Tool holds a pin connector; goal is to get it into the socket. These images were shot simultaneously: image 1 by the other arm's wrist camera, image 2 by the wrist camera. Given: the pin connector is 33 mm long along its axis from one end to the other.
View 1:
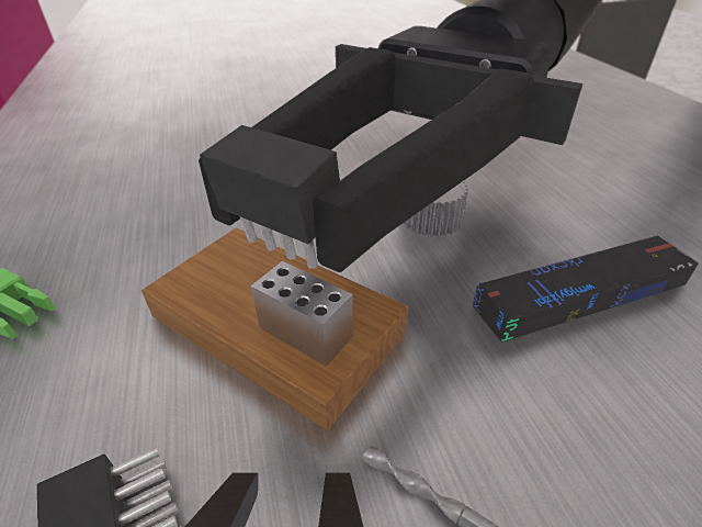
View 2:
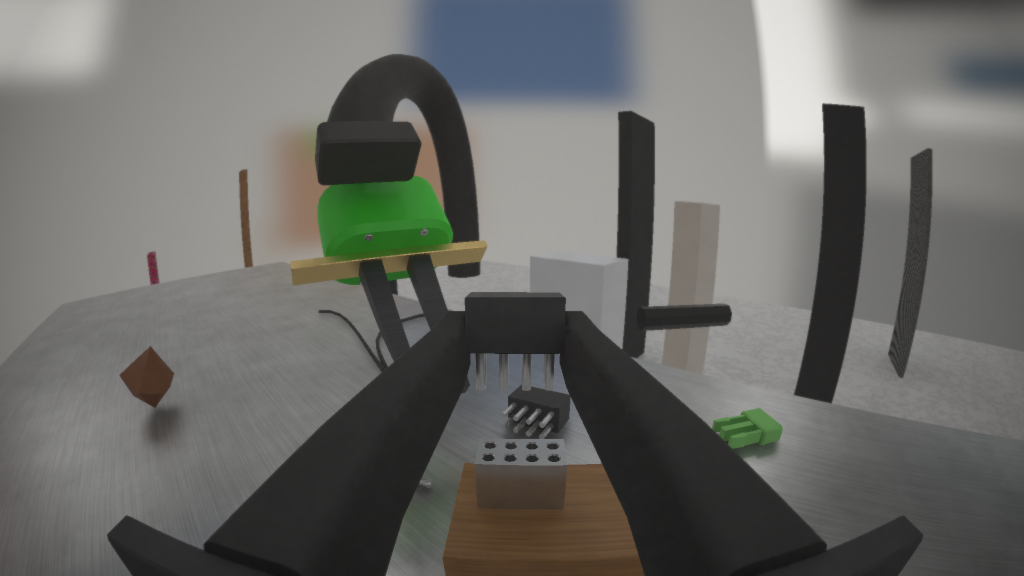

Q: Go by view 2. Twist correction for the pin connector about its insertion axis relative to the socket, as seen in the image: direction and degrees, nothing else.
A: clockwise 1.7°
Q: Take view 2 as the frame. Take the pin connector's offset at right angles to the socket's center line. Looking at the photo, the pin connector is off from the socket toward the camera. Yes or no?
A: No
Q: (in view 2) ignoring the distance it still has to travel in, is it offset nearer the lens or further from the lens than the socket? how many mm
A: further from the lens, 5.4 mm
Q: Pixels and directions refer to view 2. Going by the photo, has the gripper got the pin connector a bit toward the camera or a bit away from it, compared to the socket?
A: A bit away from the camera, 5.4 mm.
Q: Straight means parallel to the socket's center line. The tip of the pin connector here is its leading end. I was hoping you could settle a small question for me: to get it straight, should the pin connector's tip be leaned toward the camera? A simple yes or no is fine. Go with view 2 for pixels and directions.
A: No
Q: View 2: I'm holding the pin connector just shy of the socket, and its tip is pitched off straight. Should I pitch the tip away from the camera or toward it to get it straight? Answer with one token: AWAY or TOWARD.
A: AWAY
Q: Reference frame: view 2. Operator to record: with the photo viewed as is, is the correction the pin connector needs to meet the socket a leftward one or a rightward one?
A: Rightward
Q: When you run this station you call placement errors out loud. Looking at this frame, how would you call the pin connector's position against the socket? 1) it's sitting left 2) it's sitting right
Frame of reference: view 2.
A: 1
